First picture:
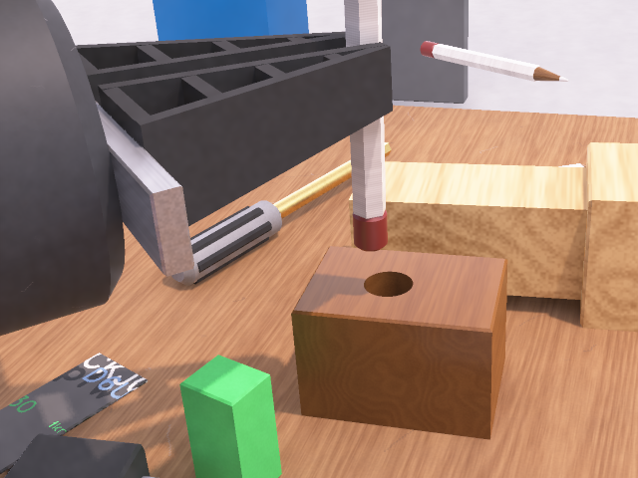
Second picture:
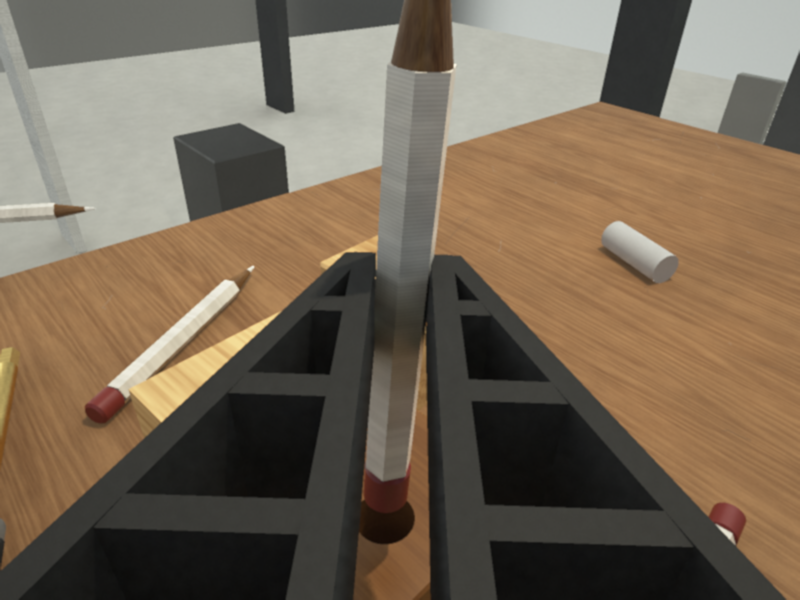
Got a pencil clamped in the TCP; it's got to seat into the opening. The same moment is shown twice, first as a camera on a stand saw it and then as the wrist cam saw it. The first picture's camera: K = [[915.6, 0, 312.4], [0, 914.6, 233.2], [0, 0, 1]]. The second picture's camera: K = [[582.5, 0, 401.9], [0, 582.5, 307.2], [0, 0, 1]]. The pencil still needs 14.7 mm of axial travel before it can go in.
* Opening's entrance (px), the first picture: [388, 283]
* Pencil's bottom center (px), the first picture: [370, 244]
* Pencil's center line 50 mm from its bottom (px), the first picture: [365, 76]
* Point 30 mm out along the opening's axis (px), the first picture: [384, 191]
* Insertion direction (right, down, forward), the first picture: [0.08, 0.89, 0.46]
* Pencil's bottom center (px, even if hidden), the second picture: [385, 496]
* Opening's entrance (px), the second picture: [384, 517]
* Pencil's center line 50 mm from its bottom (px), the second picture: [401, 310]
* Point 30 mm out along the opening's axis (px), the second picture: [386, 429]
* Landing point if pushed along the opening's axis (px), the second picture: [384, 536]
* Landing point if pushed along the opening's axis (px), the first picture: [373, 289]

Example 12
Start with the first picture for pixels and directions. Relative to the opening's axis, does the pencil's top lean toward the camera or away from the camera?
Toward

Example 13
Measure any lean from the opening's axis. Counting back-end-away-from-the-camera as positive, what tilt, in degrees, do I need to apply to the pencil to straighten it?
2 degrees

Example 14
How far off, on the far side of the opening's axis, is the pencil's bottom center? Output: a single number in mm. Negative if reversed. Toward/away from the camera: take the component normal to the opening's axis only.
-2.7

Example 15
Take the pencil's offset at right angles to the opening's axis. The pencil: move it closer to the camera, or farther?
Farther

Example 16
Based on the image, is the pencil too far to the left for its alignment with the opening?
Yes

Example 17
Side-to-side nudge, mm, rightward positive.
4.5 mm

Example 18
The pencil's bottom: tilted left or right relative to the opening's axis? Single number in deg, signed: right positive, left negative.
-1

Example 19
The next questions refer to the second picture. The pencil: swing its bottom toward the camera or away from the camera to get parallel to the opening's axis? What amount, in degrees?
0 deg

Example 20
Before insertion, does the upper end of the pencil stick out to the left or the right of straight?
right

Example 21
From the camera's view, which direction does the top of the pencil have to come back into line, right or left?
Left
